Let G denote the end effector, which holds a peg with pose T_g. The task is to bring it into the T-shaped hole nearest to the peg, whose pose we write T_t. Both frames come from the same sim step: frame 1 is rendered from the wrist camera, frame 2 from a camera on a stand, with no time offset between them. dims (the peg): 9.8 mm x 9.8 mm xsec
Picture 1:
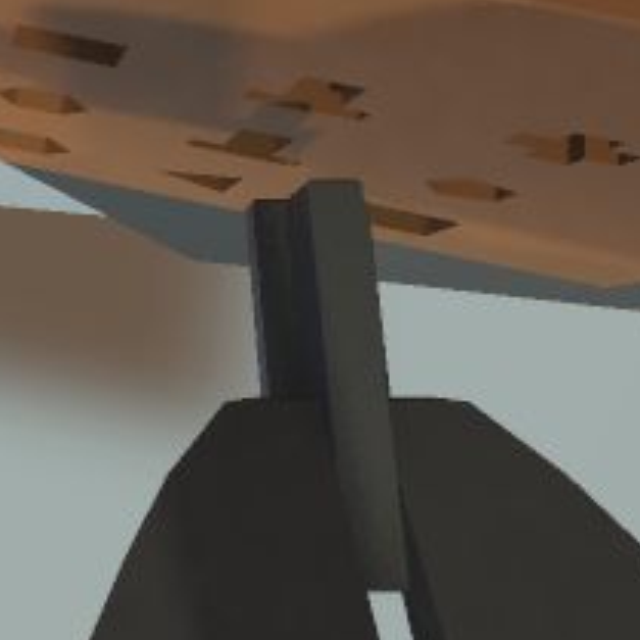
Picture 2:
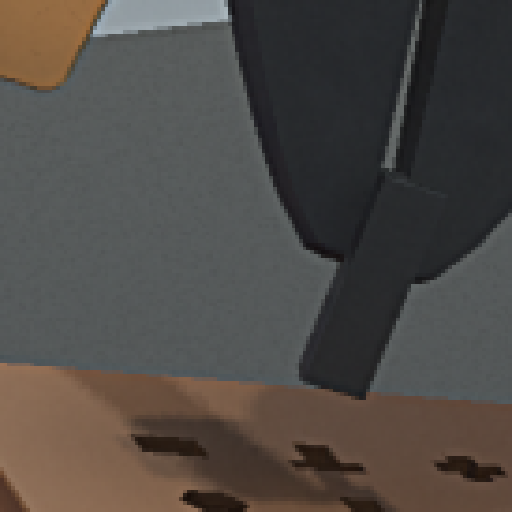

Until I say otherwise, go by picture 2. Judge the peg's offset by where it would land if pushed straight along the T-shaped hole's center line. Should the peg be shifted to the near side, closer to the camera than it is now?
Yes

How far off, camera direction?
4.3 mm too far from the camera.

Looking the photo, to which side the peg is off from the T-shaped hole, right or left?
Left

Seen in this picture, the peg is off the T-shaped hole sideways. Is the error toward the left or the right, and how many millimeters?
Toward the left, 2.1 mm

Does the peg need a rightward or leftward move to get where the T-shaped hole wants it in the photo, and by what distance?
Rightward, 2.1 mm

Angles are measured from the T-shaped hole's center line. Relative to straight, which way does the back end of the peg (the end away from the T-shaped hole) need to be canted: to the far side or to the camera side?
Camera side

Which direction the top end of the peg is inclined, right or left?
It is inclined to the right.
